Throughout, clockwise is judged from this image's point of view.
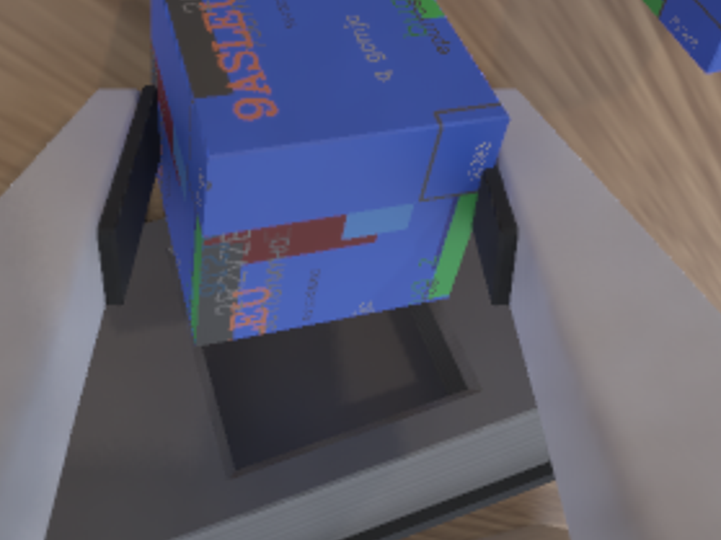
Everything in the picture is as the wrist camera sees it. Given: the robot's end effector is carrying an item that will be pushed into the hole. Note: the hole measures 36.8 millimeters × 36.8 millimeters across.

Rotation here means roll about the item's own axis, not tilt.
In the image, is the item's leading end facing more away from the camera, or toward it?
away

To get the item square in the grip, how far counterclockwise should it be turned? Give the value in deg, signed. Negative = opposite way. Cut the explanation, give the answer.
-16.6
